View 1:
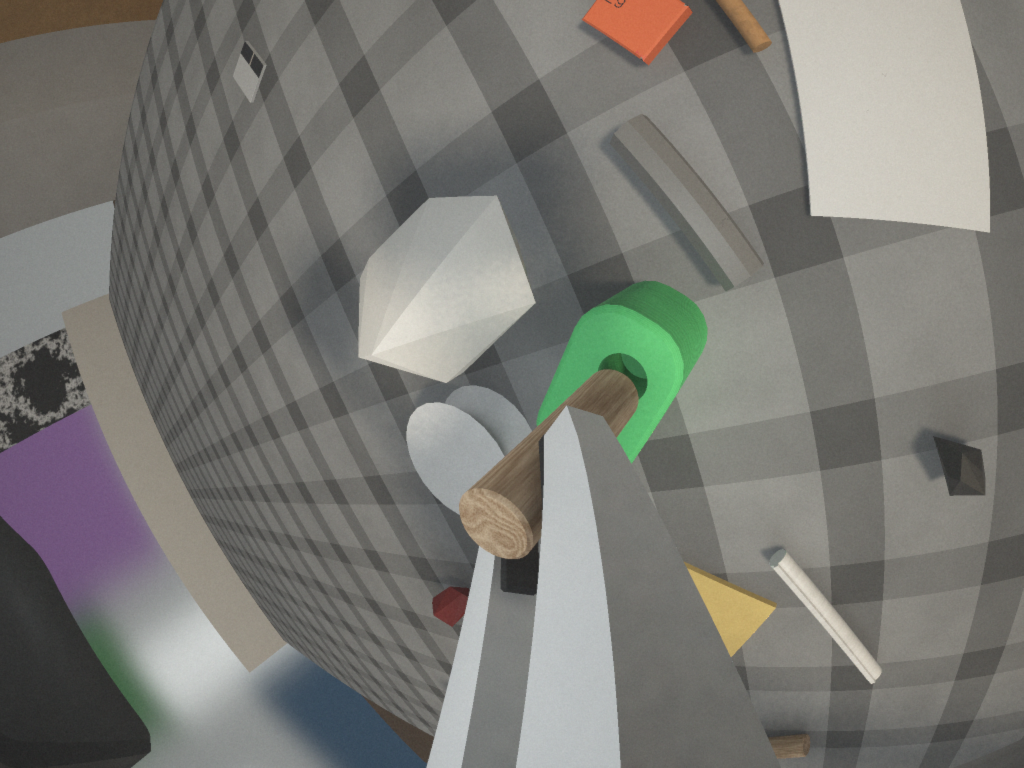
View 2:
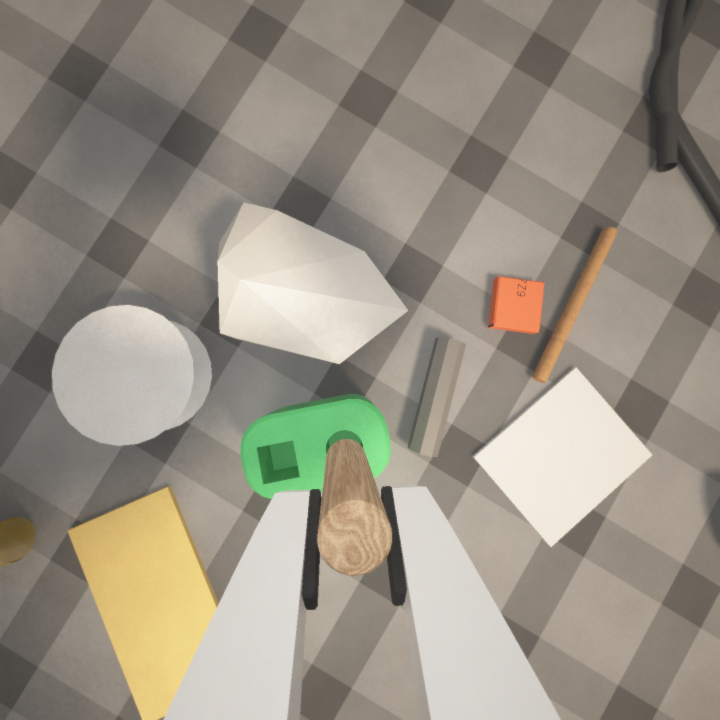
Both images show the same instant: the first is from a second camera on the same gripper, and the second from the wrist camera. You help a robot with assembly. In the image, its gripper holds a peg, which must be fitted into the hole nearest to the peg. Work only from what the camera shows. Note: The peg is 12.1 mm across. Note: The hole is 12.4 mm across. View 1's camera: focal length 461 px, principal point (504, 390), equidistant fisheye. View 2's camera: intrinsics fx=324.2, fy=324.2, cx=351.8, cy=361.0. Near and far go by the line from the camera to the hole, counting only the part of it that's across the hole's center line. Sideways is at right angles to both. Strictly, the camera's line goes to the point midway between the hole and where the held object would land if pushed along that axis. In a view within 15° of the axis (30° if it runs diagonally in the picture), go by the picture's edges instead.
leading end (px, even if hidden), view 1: (612, 395)
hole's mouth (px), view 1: (622, 378)
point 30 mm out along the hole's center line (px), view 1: (560, 441)
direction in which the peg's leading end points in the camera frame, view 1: [0.53, -0.38, 0.76]
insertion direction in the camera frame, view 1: [0.56, -0.39, 0.73]
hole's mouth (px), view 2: (344, 449)
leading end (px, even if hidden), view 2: (346, 458)
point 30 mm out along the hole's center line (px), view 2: (343, 477)
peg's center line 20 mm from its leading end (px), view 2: (348, 482)
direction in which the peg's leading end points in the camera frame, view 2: [-0.05, 0.02, 1.00]
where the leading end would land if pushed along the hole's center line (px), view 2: (346, 451)
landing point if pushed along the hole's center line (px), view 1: (626, 380)

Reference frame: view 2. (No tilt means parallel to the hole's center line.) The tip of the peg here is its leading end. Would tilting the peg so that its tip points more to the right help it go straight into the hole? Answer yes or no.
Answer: yes

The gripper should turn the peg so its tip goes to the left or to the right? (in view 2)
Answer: So the tip goes to the right.

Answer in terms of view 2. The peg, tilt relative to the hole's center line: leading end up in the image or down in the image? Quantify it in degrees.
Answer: 1 degree up

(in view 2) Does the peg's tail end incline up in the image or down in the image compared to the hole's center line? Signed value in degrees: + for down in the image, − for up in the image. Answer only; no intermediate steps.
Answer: 1

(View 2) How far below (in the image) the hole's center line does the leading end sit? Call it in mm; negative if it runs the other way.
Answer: 1.0

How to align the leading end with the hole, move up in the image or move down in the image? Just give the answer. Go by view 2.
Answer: up
